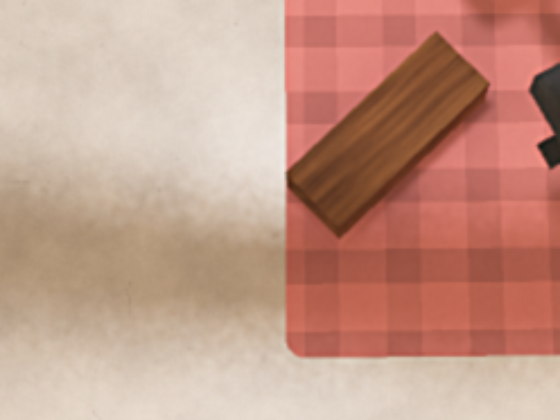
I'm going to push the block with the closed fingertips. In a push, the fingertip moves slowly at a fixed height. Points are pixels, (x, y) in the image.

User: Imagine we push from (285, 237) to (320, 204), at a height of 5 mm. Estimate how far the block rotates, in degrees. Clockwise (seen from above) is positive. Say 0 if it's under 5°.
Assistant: 0
